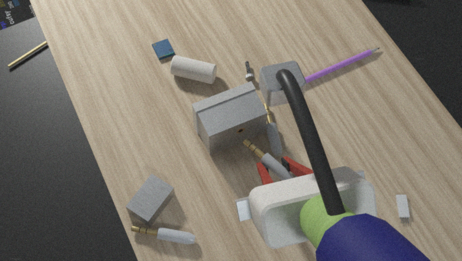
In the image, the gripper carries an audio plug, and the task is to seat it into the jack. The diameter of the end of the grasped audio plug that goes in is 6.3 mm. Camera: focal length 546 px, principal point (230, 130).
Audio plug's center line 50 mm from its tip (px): (277, 169)
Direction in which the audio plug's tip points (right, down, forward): [-0.71, -0.62, 0.33]
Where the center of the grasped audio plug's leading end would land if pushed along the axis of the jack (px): (239, 131)
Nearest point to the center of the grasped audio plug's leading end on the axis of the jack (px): (245, 139)

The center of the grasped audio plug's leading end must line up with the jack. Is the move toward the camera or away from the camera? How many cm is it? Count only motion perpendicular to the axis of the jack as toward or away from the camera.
Unclear from this view: probably between 0.90 cm toward and 0.30 cm away. I'd look again from closer, or from another side.
